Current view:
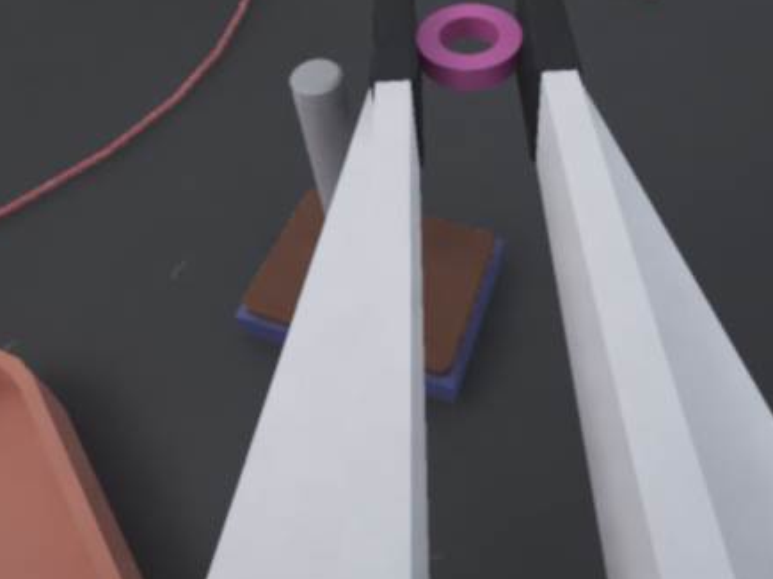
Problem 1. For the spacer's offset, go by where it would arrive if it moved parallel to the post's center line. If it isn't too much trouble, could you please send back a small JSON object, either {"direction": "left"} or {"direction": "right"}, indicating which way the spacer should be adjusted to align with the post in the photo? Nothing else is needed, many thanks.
{"direction": "left"}

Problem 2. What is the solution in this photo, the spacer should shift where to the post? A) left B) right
A

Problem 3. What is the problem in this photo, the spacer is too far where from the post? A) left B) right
B

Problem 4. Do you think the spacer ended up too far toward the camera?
Yes

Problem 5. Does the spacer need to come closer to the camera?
No.

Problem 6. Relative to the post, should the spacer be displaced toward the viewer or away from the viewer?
Away from the viewer
